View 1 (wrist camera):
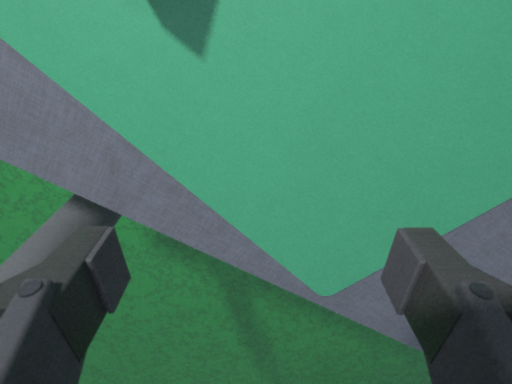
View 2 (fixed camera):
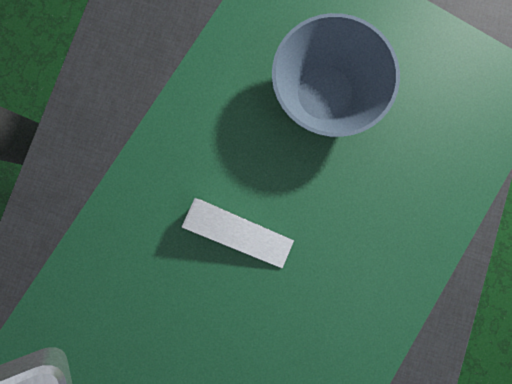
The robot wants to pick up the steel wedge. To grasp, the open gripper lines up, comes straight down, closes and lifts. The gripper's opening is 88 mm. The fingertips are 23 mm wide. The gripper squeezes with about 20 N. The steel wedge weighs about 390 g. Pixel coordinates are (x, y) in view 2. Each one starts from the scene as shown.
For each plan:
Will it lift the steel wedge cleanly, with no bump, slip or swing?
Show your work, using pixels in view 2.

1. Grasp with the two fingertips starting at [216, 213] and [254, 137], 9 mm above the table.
Way in: a finger hits the steel wedge at [198, 217].
Answer: No

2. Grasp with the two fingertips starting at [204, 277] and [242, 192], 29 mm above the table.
Way in: clear.
Between the pads: nothing. They close 8 mm short of it.
Answer: No

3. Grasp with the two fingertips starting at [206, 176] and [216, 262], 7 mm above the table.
Way in: clear.
The fingers overlap it by 20 mm from their tips.
Width at the pads: 44 mm
Once gripped, the pads press on it head-on.
Weight: about 390 g
Center of mass: [227, 228], 19 mm horizontally from the middle of where it's gripped
The pads can hold that.
Answer: Yes

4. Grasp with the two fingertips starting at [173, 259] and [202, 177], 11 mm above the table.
Way in: clear.
The fingers overlap it by 16 mm from their tips.
Width at the pads: 30 mm
Once gripped, the pads press on it head-on.
Weight: about 390 g
Center of mass: [227, 228], 36 mm horizontally from the middle of where it's gripped
The pads can hold that.
Answer: Yes

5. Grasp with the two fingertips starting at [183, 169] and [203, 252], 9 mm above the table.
Way in: clear.
The fingers overlap it by 18 mm from their tips.
They meet a corner or a slope.
That's too steep for friction to hold.
Answer: No

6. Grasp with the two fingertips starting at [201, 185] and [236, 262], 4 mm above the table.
Way in: clear.
The fingers overlap it by 23 mm from their tips.
Width at the pads: 59 mm
Once gripped, the pads press on it head-on.
Weight: about 390 g
Center of mass: [227, 228], 11 mm horizontally from the middle of where it's gripped
The pads can hold that.
Answer: Yes
